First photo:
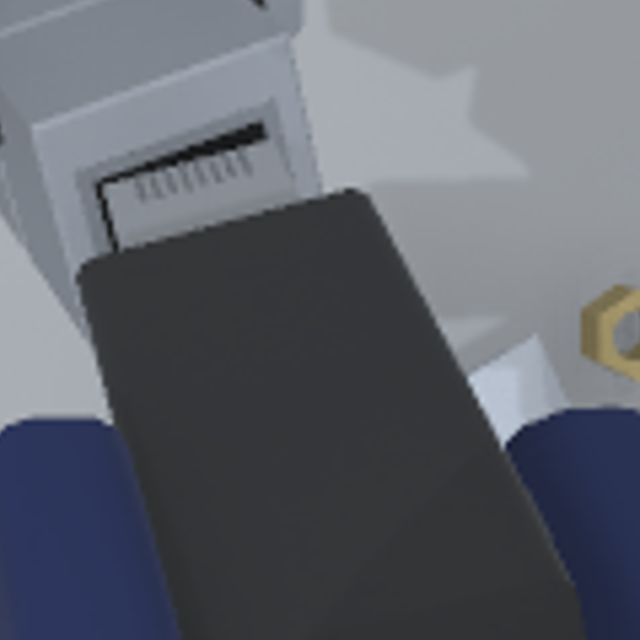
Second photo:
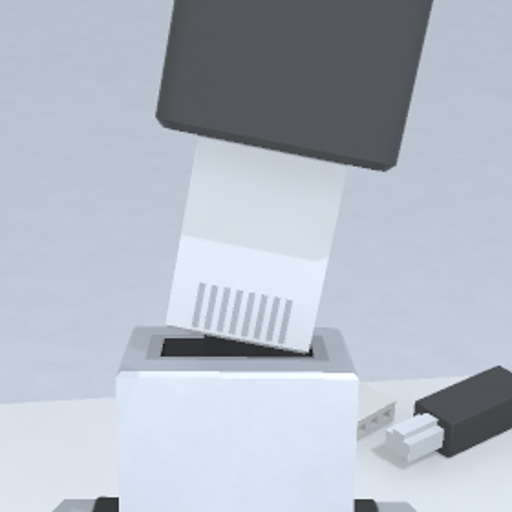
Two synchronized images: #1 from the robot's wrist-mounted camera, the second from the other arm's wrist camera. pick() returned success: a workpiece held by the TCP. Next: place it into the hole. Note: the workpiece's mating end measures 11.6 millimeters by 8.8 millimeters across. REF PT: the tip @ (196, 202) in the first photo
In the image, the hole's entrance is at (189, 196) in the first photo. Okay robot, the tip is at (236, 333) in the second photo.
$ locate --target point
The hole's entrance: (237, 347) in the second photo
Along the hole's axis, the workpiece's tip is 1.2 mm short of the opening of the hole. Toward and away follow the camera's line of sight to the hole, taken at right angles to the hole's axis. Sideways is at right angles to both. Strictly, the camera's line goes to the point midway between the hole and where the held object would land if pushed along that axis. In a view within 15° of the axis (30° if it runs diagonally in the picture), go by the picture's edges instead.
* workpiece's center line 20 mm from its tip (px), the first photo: (256, 357)
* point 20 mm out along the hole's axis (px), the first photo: (304, 325)
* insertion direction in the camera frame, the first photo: [-0.19, -0.41, 0.89]
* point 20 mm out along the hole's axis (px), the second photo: (239, 90)
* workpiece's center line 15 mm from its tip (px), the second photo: (272, 145)
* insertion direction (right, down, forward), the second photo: [-0.01, 0.94, 0.35]
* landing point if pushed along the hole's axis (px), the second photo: (236, 347)
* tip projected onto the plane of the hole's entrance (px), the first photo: (190, 196)

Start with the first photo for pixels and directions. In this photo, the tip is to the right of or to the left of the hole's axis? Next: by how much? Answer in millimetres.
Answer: 0 mm
